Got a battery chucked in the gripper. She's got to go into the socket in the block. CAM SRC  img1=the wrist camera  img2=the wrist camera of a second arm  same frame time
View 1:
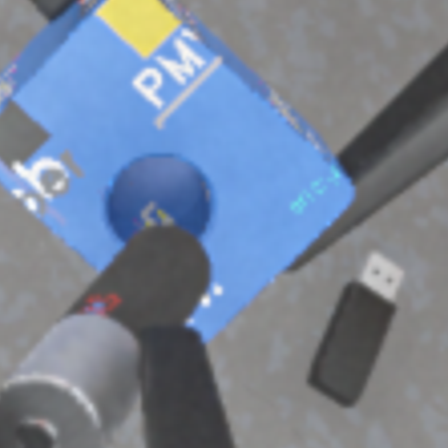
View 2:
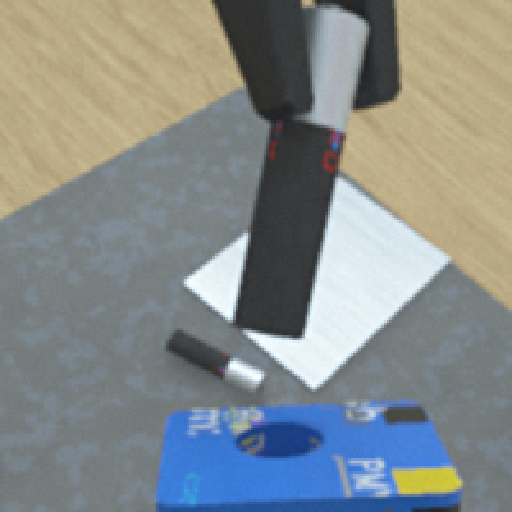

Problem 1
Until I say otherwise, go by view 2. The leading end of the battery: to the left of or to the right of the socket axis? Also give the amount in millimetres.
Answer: left, 1.3 mm
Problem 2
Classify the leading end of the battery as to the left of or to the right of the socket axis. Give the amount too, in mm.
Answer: left, 1.3 mm
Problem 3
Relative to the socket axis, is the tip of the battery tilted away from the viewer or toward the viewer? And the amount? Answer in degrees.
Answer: toward, 13°
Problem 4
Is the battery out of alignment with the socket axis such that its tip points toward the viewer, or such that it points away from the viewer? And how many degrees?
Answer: toward, 13°
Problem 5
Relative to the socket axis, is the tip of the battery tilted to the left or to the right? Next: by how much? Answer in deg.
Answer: left, 13°
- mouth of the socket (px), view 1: (159, 208)
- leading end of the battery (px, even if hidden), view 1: (167, 267)
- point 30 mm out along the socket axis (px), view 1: (179, 298)
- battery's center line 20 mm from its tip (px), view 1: (118, 332)
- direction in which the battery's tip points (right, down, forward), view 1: [0.33, -0.20, 0.92]
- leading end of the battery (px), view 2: (267, 332)
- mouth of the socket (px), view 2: (279, 436)
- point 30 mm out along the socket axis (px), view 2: (274, 231)
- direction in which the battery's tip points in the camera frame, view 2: [-0.20, 0.98, 0.09]
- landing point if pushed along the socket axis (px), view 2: (270, 431)
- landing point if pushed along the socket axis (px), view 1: (157, 224)
